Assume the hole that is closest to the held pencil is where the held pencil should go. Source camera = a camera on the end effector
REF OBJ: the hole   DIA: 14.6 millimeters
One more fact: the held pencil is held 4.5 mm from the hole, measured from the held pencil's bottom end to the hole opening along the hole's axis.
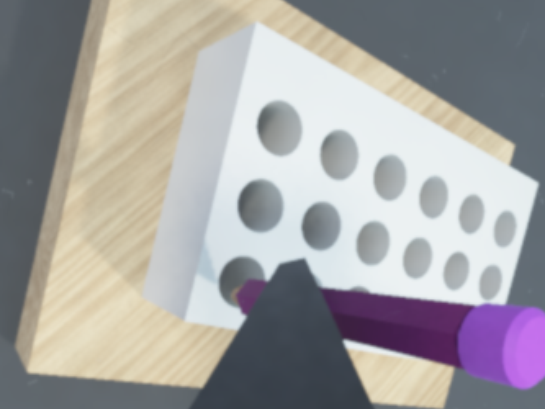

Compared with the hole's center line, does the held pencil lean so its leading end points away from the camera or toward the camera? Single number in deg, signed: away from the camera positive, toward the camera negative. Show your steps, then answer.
If it were straight, the held pencil would be seen about 28° from end-on
It's seen about 25° from end-on
Its tail end leans 28 - 25 = 3° toward the camera, so its leading end points away from the camera
=> 3
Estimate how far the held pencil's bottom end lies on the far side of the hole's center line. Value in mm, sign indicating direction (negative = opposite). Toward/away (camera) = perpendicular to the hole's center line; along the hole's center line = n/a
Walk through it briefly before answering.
Leading end at (230, 294), hole at (242, 282)
Gap along the axis ≈ 4.5 mm
Pushed straight in, it lands at (223, 291)
Its miss has a component of 15.3 px toward the camera
Scale that way ≈ 3.28 px/mm
Offset = 15.3 / 3.28 = 4.7 mm
=> -4.7
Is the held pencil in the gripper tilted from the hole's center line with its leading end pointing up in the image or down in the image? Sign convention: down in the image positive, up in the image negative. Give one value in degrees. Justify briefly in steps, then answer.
Leading end at (230, 294)
50 mm back along its center line: (346, 315)
If it were straight, that would be at (351, 338)
The difference has a component of 20.9 px up in the image
At about 5.43 px/mm, that's 20.9 / 5.43 = 3.8 mm
Its tail end leans asin(3.8 / 50) = 4° that way, so its leading end points down in the image
=> 4
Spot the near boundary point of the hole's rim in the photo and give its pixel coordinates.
(219, 274)
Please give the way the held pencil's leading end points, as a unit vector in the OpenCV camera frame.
[-0.54, -0.10, 0.84]
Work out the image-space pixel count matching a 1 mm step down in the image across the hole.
3.6
